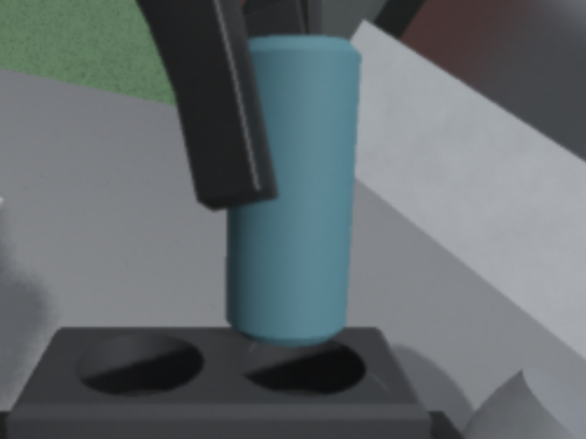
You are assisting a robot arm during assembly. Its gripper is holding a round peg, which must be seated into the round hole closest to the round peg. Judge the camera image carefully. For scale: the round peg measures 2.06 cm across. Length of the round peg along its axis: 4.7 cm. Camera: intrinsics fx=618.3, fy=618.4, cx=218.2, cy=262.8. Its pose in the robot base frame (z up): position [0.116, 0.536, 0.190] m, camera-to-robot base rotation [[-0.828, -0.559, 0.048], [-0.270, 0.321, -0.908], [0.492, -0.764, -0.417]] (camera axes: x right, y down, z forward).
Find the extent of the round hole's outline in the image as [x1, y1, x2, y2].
[237, 334, 366, 396]
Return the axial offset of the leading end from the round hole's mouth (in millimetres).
2.5 mm
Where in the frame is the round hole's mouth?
[300, 362]
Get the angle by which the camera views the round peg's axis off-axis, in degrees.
71 degrees
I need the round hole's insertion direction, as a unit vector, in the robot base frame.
[-0.51, 0.00, -0.86]
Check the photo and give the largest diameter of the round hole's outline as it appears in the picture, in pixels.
129 px
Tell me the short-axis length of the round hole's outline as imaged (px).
62 px
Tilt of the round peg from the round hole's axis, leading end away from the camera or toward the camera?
Toward
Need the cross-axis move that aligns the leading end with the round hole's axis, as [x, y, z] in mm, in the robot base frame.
[-3.3, 6.4, 1.9]
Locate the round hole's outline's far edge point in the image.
[301, 334]
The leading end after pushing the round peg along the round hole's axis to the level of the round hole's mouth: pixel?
[284, 342]
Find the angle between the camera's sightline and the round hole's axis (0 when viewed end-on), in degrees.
62 degrees
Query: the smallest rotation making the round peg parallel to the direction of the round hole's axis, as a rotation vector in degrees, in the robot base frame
[-5, -1, 3]
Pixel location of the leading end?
[284, 328]
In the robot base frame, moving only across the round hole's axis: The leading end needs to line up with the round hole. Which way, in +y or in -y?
+y
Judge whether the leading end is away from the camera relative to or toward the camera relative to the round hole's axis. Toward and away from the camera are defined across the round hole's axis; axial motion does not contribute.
Away
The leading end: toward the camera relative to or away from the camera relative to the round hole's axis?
Away
